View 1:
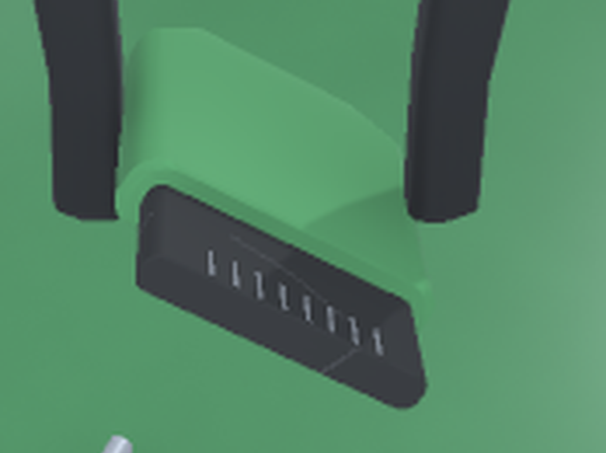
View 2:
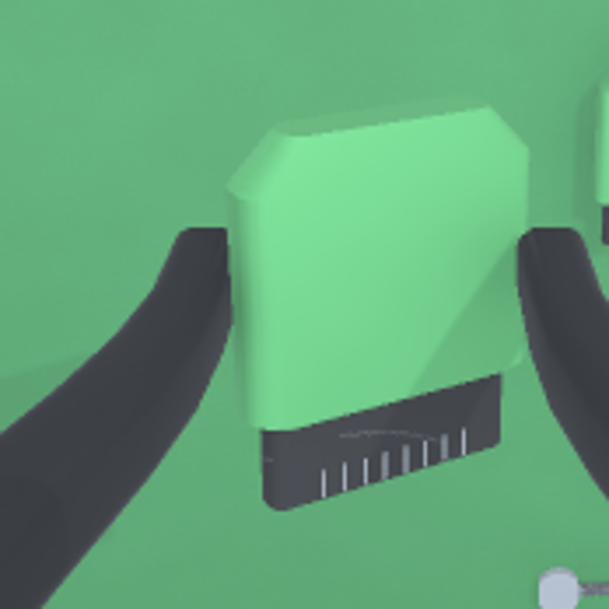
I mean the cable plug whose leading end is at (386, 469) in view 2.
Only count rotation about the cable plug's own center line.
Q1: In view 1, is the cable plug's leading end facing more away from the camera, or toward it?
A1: Toward

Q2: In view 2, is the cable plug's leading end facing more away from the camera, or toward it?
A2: Away

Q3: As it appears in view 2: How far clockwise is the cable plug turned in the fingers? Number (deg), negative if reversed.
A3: -30
